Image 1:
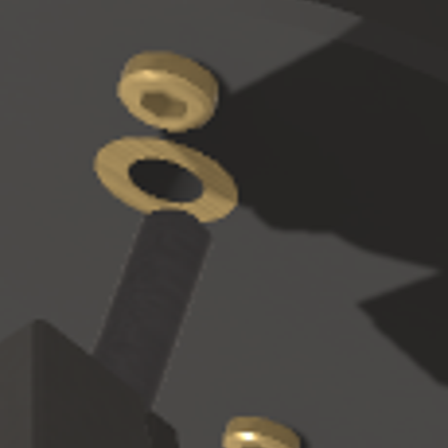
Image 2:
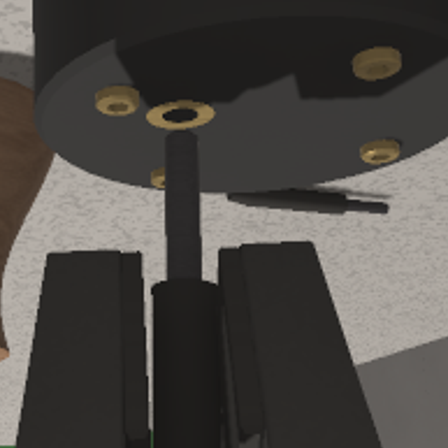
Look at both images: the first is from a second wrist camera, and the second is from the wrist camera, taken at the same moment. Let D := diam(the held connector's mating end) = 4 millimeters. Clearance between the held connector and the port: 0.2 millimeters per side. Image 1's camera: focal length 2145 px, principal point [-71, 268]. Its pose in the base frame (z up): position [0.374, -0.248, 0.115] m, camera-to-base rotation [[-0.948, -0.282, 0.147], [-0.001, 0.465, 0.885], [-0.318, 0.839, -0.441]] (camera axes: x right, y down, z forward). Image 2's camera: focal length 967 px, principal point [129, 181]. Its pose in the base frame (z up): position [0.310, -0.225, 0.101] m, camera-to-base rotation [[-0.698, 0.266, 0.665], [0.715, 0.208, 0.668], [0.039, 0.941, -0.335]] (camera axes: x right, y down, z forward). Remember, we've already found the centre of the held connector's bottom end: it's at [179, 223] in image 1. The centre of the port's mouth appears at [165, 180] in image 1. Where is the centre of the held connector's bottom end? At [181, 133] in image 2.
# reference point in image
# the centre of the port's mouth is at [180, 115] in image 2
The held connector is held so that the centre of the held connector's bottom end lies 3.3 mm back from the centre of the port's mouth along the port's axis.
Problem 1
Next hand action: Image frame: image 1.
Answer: Shift the held connector 1.4 mm left and 1.8 mm away from the camera. Then push it straight in.
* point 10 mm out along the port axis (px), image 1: [115, 335]
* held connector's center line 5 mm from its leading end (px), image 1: [151, 300]
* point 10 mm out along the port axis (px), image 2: [185, 194]
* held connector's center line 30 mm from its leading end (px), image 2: [186, 398]
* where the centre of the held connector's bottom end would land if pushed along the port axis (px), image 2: [179, 107]
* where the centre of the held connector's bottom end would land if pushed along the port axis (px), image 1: [195, 172]
